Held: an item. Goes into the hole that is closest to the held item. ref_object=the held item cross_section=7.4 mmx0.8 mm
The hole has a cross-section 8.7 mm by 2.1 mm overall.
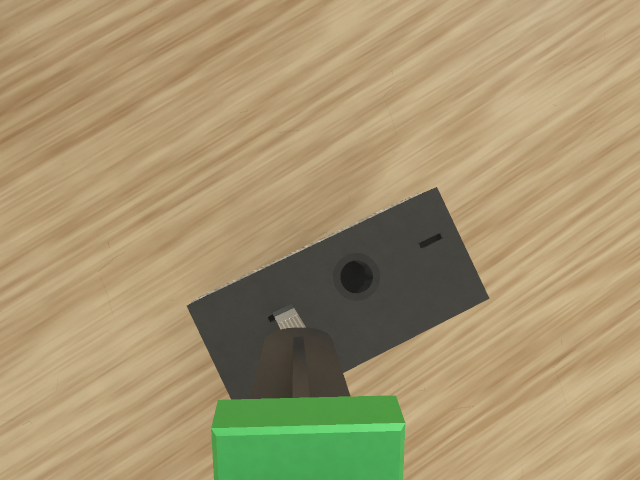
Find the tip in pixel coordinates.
(282, 309)
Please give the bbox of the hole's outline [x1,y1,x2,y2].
[267, 306, 292, 322]
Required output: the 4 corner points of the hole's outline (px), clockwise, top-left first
(267, 317), (289, 306), (292, 311), (270, 322)
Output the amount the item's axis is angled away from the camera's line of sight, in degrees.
24
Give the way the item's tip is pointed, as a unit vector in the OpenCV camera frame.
[-0.26, -0.24, 0.94]
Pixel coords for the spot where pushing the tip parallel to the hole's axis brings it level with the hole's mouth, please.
(282, 309)
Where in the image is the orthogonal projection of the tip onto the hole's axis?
(279, 314)
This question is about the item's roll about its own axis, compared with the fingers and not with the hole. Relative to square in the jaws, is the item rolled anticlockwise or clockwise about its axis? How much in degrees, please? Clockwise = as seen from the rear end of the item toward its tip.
21° anticlockwise
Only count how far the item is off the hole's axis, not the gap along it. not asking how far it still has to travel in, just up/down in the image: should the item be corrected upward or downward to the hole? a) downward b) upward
a
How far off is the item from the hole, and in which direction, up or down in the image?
2 mm up
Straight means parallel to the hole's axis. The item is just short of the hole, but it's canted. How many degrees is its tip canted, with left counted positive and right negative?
+9°
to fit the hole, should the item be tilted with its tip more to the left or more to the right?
right
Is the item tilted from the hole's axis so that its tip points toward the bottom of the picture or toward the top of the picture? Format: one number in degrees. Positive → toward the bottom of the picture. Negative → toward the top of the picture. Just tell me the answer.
-16
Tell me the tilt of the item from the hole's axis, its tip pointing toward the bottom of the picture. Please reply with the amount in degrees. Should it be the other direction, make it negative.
-16
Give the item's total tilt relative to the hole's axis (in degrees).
19
